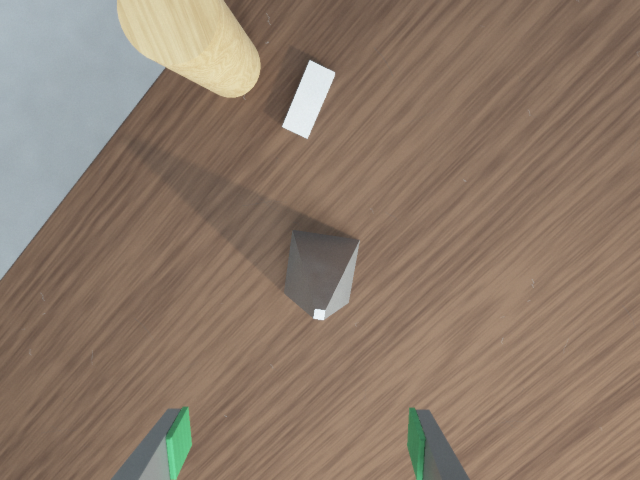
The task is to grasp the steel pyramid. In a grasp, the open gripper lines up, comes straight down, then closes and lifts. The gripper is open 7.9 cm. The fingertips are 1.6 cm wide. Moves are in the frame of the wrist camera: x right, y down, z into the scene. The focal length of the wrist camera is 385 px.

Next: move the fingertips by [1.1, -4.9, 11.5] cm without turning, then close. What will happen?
The fingers miss it, and close on air.
